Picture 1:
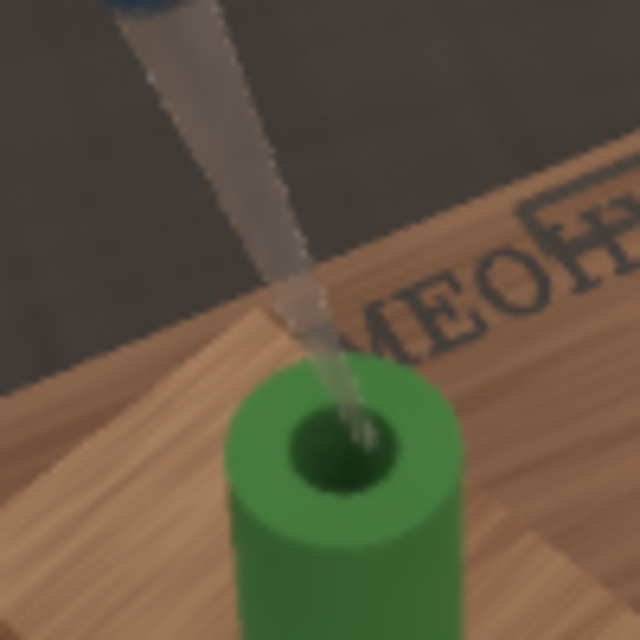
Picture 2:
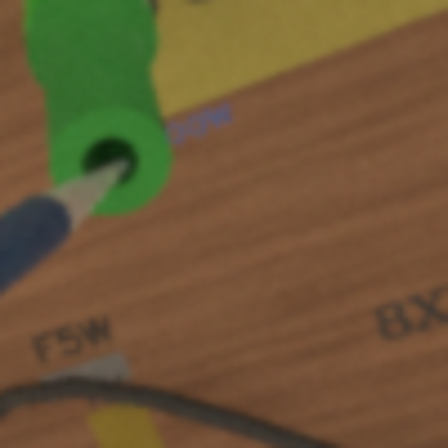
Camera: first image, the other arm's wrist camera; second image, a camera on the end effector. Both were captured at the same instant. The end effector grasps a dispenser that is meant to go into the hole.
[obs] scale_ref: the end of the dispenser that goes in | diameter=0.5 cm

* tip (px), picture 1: (367, 445)
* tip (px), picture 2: (122, 165)
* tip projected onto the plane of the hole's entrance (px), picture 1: (367, 449)
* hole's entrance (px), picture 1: (343, 448)

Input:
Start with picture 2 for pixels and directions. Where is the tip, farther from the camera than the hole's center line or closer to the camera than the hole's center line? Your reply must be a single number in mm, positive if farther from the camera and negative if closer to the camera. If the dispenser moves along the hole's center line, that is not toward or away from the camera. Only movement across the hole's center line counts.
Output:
0
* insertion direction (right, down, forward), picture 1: [0.00, 0.57, 0.82]
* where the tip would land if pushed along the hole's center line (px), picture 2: (122, 164)

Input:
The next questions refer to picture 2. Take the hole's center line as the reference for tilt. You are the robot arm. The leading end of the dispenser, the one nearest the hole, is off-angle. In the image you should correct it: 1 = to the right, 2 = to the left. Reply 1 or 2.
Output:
2
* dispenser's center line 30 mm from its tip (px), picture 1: (172, 21)
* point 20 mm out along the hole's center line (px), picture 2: (122, 242)
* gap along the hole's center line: 0 mm
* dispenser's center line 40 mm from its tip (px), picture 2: (19, 239)
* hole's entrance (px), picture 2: (110, 162)
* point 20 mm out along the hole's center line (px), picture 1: (332, 219)

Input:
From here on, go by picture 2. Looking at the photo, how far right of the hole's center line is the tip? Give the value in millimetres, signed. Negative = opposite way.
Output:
1

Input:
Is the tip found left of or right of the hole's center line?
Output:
right

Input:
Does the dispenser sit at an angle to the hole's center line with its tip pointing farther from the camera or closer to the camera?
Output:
farther

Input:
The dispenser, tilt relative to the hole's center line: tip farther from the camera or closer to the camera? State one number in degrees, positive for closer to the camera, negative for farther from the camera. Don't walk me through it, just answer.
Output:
-17

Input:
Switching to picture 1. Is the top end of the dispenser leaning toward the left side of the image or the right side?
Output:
Left side

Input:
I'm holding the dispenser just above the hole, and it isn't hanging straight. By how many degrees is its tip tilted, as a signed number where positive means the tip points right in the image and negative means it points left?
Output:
17°

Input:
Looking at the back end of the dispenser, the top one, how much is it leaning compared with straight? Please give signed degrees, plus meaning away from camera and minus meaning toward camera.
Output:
+13°

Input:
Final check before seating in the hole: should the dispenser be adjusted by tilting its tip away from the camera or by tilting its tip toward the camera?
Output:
It should be adjusted by tilting its tip 13° away from the camera.
